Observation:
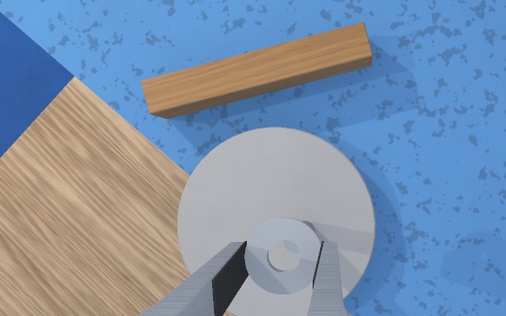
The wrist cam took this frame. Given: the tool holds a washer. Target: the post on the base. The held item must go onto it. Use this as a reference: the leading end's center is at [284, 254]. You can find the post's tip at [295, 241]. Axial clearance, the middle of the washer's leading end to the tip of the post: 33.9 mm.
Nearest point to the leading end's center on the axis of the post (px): [283, 254]
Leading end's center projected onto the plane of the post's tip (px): [296, 240]
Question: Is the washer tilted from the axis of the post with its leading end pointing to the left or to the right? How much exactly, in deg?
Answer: 7.3° left
